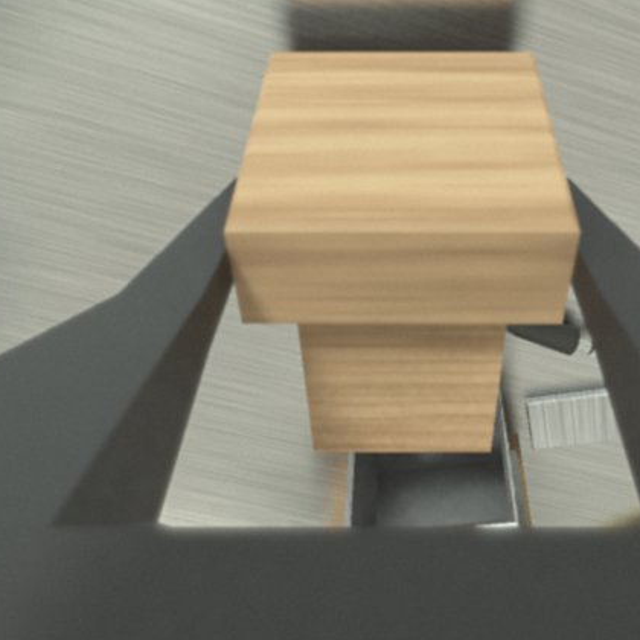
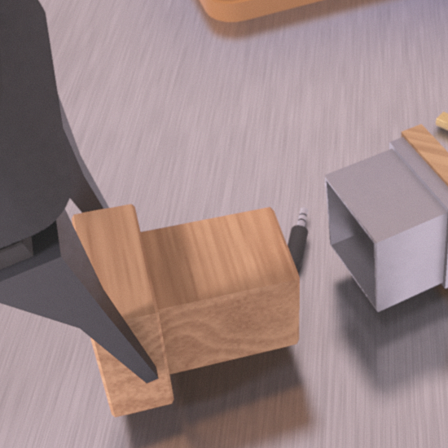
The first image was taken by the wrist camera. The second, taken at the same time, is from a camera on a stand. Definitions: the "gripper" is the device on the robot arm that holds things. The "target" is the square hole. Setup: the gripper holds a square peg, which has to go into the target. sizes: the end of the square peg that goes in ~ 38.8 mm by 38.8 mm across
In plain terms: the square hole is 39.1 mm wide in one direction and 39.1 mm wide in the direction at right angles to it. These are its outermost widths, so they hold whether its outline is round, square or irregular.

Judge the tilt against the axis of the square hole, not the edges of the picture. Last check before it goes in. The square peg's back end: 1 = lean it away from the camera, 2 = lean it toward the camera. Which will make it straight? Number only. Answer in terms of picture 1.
1
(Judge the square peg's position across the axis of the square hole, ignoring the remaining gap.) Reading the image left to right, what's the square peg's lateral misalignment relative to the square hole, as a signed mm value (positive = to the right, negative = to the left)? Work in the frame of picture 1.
-1.5 mm
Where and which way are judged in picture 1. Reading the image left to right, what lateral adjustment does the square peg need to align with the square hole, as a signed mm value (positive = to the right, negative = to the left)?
+1.5 mm
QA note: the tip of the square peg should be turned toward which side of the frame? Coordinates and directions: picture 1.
Right
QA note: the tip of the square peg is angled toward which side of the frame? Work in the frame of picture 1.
Left
